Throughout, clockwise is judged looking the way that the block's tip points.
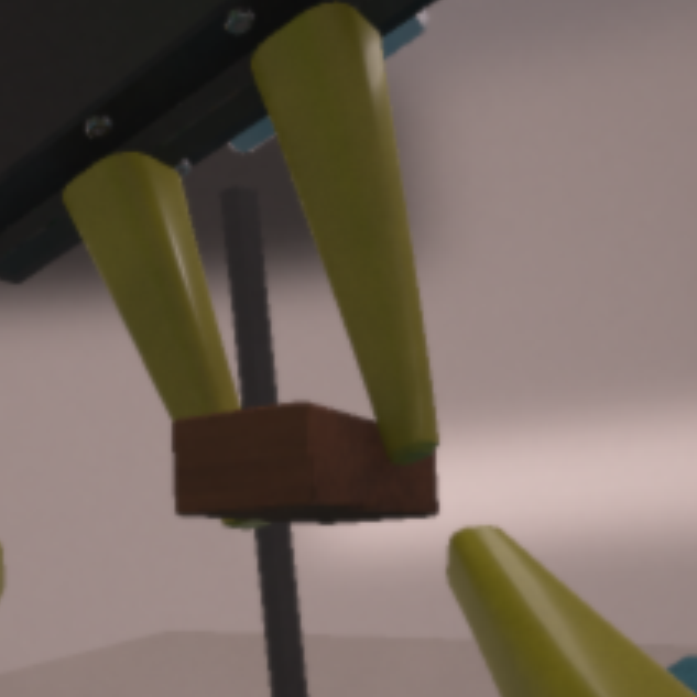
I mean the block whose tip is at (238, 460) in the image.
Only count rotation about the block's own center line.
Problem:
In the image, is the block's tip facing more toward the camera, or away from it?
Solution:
Toward
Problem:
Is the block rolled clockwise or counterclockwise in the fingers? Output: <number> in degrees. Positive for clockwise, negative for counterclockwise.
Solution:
-16
